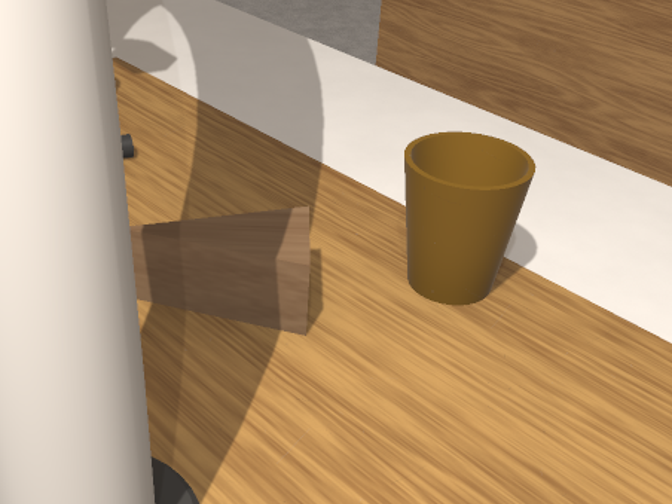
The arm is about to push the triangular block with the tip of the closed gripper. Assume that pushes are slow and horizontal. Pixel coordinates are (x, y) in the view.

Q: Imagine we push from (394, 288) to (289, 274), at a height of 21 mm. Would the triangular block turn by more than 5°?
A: No.
